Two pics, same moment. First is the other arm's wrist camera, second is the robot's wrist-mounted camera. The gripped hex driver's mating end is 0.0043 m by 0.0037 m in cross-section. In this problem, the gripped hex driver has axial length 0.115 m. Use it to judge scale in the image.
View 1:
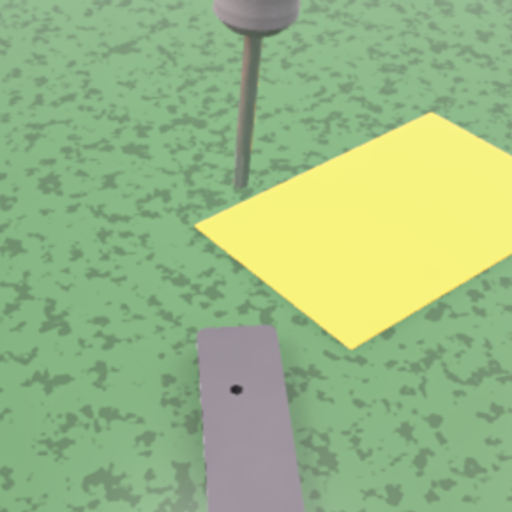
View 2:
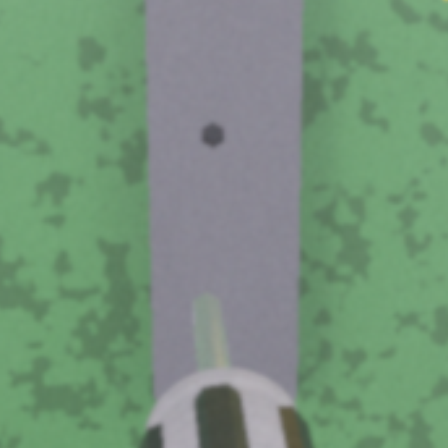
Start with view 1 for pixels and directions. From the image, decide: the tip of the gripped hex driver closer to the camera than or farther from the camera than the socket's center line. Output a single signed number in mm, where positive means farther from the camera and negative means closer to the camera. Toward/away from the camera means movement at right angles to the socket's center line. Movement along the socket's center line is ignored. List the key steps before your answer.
View 1: leading end at (240, 184), socket at (236, 389)
View 2: leading end at (206, 305), socket at (212, 135)
Let g be the gap along the axis, d the offset away from view 1's camera, and s the offset to the right in view 1
s ≈ 0.4 mm
In view 1 it looks 54.2 mm out along the axis: 0.68 g + 0.73 d = 54.2
In view 2 it looks 24.4 mm out along the axis: 0.27 g - 0.96 d + 0.03 s = 24.4
Solving: g = 82.2 mm, d = -2.3 mm
So: -2.3

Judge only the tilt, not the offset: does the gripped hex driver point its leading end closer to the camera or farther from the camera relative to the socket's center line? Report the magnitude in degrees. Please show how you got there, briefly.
If it were straight, the gripped hex driver would be seen about 56° from end-on
It's seen about 56° from end-on
Its tail end leans 56 - 56 = 0°
So: 0 degrees

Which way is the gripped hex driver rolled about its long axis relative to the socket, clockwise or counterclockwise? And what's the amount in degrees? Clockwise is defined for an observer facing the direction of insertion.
0 degrees

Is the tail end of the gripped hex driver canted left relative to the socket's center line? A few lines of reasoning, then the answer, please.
Leading end at (240, 184)
30 mm back along its center line: (250, 76)
If it were straight, that would be at (241, 76)
The difference has a component of 8.3 px right
At about 4.19 px/mm, that's 8.3 / 4.19 = 2.0 mm
Its tail end leans asin(2.0 / 30) = 4° that way, so its leading end points left
So: No
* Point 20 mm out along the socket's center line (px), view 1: (237, 346)
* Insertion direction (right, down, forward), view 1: [0.01, 0.65, 0.76]
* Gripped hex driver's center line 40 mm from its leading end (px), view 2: (221, 422)
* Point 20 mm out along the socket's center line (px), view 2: (211, 165)
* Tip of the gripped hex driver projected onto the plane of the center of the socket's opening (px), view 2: (213, 149)
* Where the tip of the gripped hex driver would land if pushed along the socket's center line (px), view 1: (237, 395)
